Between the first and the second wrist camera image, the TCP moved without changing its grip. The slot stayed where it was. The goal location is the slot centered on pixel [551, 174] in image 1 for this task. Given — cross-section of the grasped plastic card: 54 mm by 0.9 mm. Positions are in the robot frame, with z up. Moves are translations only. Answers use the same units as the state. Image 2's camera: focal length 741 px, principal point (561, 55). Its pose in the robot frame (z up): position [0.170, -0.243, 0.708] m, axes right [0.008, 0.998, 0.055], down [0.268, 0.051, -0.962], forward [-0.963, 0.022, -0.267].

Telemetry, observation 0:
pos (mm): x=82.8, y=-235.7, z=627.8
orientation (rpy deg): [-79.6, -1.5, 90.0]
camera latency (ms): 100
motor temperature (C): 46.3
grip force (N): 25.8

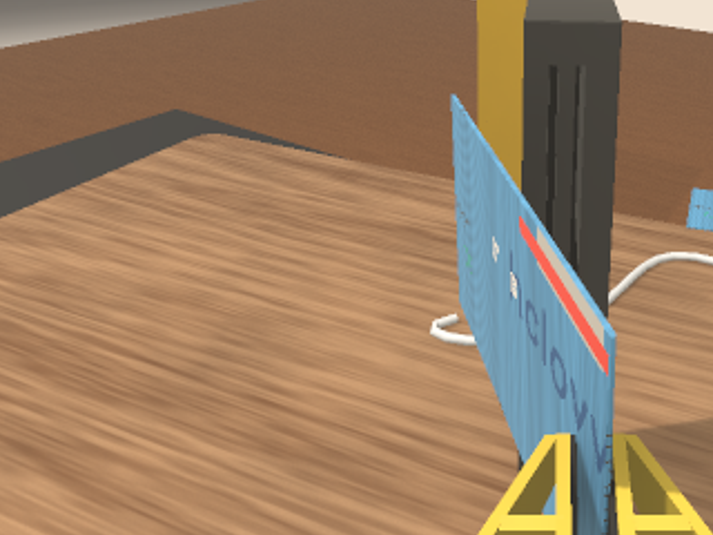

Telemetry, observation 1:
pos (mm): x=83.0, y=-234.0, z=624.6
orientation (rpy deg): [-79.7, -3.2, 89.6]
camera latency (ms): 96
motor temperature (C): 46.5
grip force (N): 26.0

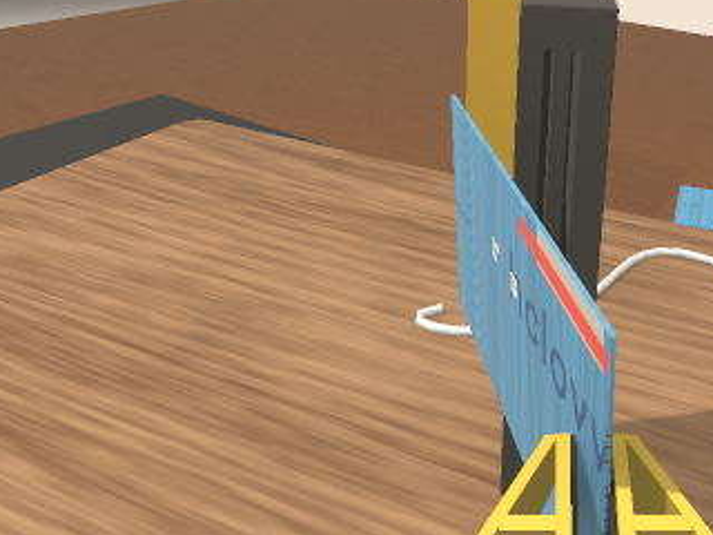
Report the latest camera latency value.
96 ms

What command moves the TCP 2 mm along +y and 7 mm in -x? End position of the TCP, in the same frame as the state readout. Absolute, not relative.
x=76.0, y=-232.0, z=624.6

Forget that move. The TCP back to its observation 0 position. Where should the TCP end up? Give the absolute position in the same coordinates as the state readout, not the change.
x=82.8, y=-235.7, z=627.8
